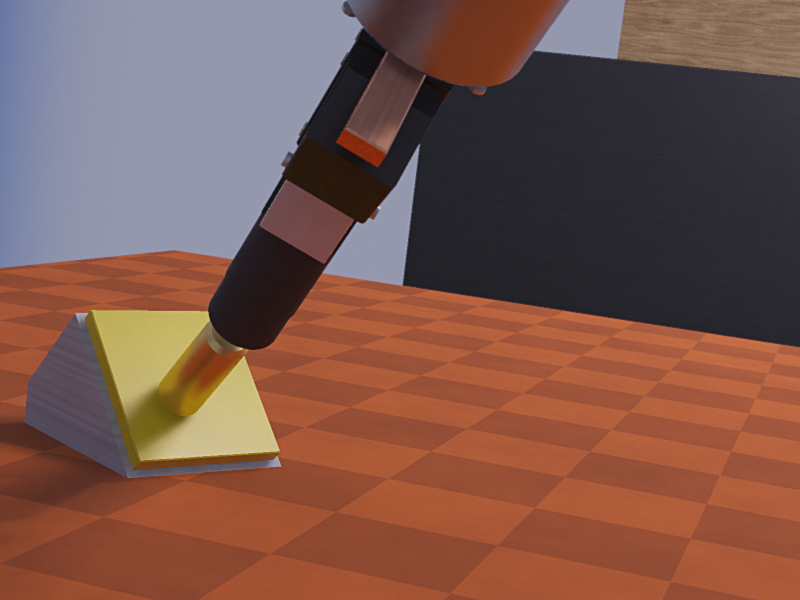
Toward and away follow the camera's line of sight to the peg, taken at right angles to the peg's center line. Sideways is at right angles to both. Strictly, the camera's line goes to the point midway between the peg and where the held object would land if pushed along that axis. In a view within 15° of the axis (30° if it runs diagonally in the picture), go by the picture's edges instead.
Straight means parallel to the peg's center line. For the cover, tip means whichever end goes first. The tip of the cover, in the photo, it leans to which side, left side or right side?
right
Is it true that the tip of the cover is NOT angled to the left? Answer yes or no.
yes
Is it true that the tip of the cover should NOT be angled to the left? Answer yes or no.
no
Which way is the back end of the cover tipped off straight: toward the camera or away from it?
The back end is tipped toward the camera.
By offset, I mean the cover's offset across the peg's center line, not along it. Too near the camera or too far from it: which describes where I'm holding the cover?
Too near the camera.
